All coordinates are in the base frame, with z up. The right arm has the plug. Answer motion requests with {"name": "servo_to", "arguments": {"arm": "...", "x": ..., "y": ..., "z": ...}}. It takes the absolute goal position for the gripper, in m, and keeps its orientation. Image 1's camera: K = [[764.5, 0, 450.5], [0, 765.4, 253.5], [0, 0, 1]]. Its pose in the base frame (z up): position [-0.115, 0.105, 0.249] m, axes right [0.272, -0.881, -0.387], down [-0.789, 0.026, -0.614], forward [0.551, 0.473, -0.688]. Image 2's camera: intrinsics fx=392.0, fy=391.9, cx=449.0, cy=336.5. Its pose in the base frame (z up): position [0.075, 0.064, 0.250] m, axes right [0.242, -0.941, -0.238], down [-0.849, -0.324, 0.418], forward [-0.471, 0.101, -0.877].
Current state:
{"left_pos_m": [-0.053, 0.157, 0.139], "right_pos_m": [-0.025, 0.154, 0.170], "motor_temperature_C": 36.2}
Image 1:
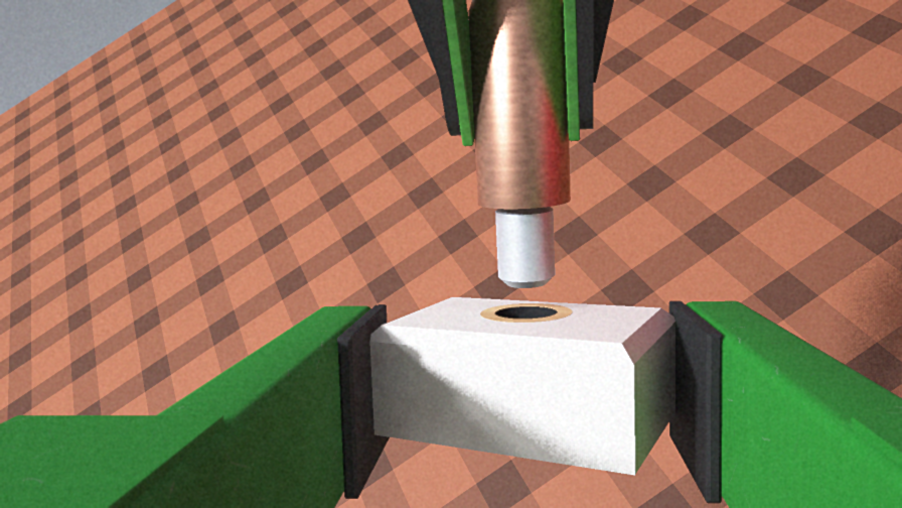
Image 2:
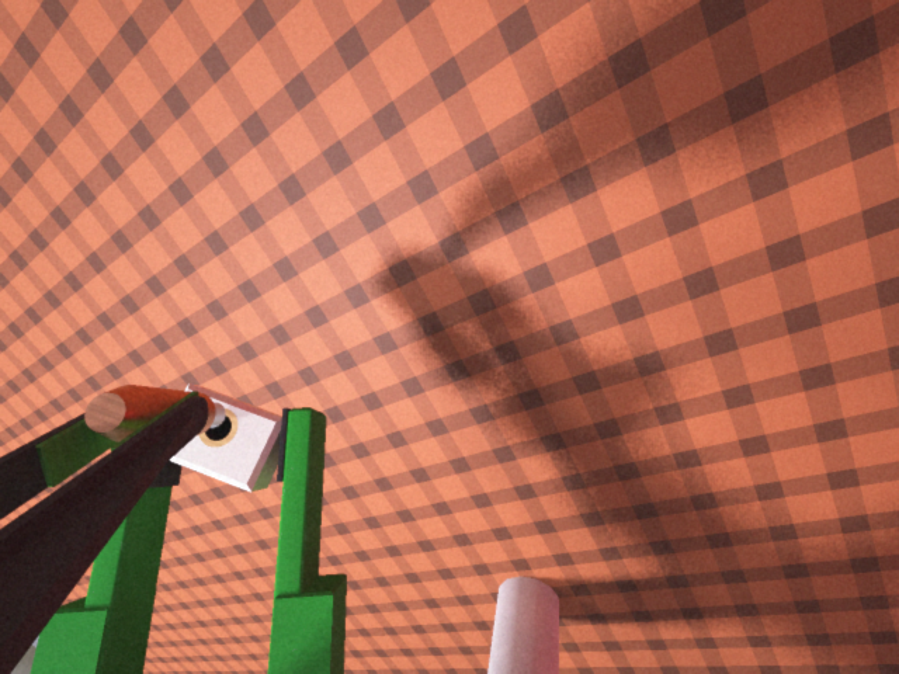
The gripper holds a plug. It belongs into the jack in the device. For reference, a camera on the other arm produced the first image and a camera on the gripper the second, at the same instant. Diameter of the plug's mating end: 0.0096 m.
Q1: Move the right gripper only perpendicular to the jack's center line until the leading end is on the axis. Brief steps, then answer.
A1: Now at [-0.025, 0.154, 0.170]
Move by [-0.003, -0.001, 0.003]
x: -0.025 - 0.003 = -0.028
y: 0.154 - 0.001 = 0.153
z: 0.170 + 0.003 = 0.173
Answer: {"name": "servo_to", "arguments": {"arm": "right", "x": -0.028, "y": 0.153, "z": 0.173}}
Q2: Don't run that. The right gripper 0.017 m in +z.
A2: {"name": "servo_to", "arguments": {"arm": "right", "x": -0.025, "y": 0.154, "z": 0.187}}
